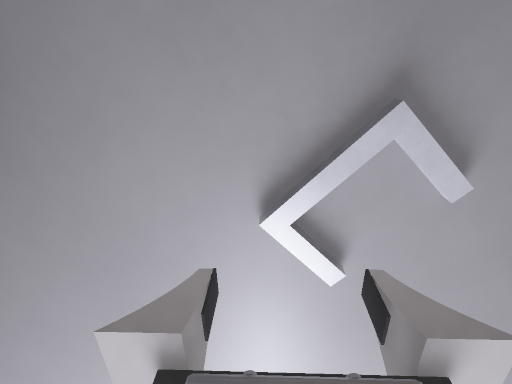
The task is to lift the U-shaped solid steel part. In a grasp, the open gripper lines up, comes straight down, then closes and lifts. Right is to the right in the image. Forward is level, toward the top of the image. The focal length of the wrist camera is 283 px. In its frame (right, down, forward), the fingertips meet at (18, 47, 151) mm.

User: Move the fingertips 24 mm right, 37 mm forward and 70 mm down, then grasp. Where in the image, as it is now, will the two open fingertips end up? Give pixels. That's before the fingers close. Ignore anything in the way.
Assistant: (265, 171) and (376, 170)

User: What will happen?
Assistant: It's held firmly, and lifts cleanly.
